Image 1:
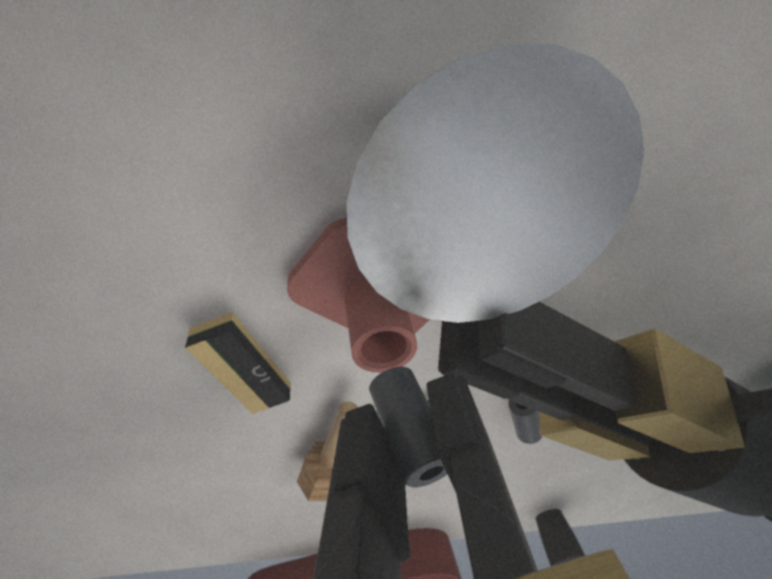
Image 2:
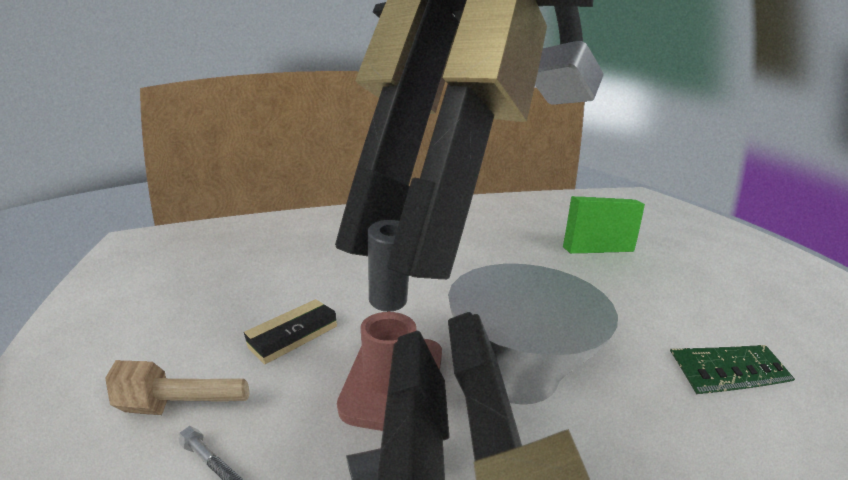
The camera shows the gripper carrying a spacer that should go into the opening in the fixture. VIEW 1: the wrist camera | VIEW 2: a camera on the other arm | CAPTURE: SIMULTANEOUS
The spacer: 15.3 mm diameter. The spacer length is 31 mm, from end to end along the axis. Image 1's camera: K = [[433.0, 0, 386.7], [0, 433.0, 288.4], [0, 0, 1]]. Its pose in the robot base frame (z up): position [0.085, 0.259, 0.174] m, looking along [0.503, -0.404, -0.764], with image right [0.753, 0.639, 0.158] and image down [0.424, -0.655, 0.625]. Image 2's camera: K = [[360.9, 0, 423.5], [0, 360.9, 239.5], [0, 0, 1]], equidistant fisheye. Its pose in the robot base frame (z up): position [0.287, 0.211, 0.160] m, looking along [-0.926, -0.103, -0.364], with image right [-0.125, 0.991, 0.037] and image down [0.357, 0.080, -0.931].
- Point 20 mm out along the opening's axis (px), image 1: [394, 398]
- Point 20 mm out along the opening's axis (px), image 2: [387, 284]
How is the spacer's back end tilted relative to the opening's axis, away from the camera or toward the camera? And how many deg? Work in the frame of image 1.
Away, 6 degrees
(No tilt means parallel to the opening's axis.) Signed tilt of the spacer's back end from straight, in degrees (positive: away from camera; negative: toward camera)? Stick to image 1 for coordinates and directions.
+6°
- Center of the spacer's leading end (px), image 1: [391, 382]
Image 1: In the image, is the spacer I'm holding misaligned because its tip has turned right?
No
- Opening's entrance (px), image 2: [388, 326]
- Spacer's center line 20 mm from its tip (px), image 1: [415, 437]
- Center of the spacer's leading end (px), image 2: [388, 298]
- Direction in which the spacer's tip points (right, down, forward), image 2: [-0.08, 0.84, 0.54]
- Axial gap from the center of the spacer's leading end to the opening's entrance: 14 mm
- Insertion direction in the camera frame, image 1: [-0.16, -0.63, 0.76]
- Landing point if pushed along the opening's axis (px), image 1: [384, 350]
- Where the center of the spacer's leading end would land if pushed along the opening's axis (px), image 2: [388, 326]
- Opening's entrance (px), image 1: [384, 350]
